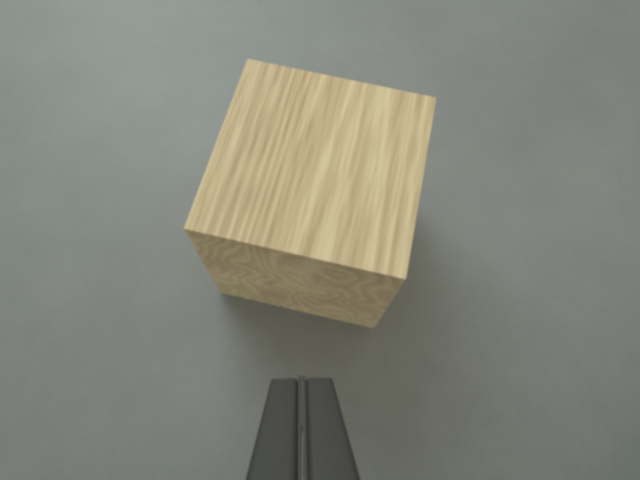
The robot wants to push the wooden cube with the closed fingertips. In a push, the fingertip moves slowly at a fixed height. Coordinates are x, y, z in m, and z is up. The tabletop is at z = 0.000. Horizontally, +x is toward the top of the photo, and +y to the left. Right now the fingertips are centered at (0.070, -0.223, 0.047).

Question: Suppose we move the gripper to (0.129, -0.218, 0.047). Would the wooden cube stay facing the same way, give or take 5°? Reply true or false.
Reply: false

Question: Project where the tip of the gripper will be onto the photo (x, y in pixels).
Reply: (286, 161)

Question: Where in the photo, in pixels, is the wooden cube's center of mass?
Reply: (316, 205)
